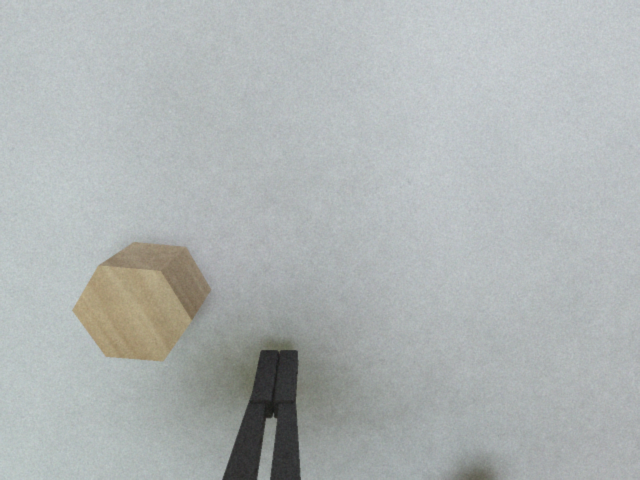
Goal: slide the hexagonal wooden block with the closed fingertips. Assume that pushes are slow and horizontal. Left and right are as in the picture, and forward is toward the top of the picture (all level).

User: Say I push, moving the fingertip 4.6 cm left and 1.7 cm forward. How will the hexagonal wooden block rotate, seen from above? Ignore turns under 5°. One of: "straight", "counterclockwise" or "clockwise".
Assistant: clockwise
